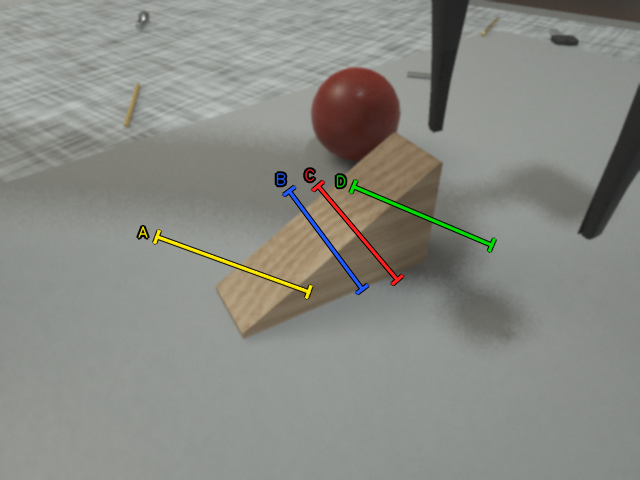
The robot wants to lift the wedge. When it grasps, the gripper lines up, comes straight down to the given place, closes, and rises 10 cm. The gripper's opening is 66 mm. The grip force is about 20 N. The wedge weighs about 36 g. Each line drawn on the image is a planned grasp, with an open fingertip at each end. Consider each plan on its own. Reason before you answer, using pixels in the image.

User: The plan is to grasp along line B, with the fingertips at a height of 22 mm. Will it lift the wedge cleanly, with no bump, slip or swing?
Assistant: Open fingertips: [289, 191] and [362, 289]
Way in: clear.
The fingers overlap it by 6 mm from their tips.
Width at the pads: 27 mm
Once gripped, the pads press on it head-on.
Weight: about 36 g
Center of mass: [350, 235], 13 mm horizontally from the middle of where it's gripped
The pads can hold that.
Answer: Yes

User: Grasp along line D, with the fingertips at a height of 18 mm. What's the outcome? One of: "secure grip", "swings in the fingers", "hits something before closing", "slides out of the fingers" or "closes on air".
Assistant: Open fingertips: [353, 186] and [491, 245]
Way in: clear.
The fingers overlap it by 30 mm from their tips.
They meet a corner or a slope.
That's too steep for friction to hold.
Answer: slides out of the fingers

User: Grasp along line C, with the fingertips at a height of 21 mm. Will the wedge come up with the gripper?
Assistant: Open fingertips: [318, 186] and [397, 279]
Way in: clear.
The fingers overlap it by 14 mm from their tips.
Width at the pads: 27 mm
Once gripped, the pads press on it about 5° from head-on.
Weight: about 36 g
Center of mass: [350, 235], 1 mm horizontally from the middle of where it's gripped
The pads can hold that.
Answer: Yes
